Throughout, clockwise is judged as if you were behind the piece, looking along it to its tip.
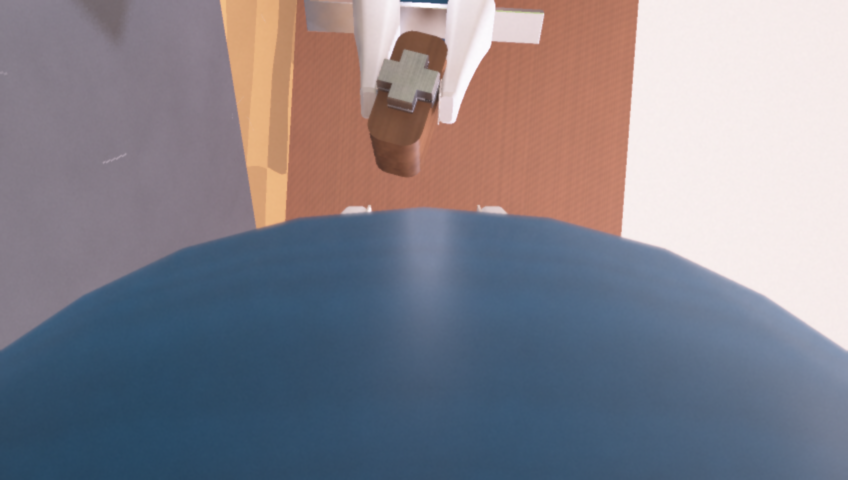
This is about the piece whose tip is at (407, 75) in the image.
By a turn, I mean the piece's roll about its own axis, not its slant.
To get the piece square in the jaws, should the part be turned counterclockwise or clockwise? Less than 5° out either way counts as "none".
Clockwise
